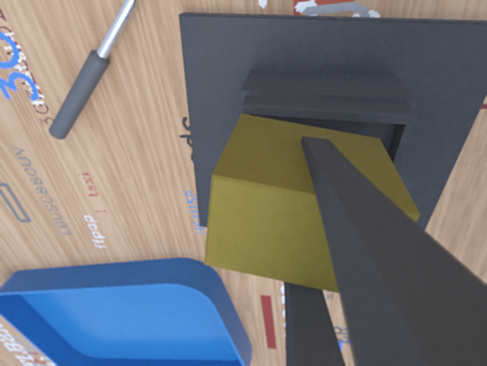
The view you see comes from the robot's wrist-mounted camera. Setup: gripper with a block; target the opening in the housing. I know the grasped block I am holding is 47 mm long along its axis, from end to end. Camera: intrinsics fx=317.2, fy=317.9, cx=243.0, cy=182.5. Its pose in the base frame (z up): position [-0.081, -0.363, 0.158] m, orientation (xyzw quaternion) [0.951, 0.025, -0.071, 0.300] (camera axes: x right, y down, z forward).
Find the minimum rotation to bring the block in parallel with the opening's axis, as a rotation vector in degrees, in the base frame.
[4, 0, 0]
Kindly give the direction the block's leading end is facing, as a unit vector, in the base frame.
[0.00, -0.07, -1.00]
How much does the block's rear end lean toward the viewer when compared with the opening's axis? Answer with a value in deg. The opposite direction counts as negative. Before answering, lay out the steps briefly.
Leading end at x=299, y=162
30 mm back along its center line: x=299, y=207
If it were straight, that would be at x=299, y=212
The difference has a component of 5.1 px toward the viewer
At about 2.52 px/mm, that's 5.1 / 2.52 = 2.0 mm
Its rear end leans asin(2.0 / 30) = 4° that way, so its leading end points away from the viewer
=> 4
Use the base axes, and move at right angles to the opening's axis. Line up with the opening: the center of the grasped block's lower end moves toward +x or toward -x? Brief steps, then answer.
Move to the right ≈ 7.2 mm, along [0.99, 0.15, 0.00]
Move away from the viewer ≈ 1.6 mm, along [0.15, -0.99, 0.00]
x: 7.2 × 0.99 + 1.6 × 0.15 = 7.4 mm
=> +x
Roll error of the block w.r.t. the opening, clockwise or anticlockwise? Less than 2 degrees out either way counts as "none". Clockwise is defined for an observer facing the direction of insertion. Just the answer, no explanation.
Clockwise
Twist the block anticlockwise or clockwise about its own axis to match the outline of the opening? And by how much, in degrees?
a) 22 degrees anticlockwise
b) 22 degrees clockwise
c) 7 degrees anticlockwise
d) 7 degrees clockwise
c
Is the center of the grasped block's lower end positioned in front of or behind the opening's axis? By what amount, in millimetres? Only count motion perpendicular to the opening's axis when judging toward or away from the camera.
1.6 mm in front
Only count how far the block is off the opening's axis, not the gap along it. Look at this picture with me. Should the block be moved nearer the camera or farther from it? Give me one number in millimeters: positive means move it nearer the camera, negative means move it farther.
-1.6 mm
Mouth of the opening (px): x=318, y=161
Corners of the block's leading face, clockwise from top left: x=243, y=115, x=376, y=139, x=350, y=205, x=234, y=182
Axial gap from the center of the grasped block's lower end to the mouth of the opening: 2.6 mm
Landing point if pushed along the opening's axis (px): x=299, y=159
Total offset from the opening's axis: 7.4 mm
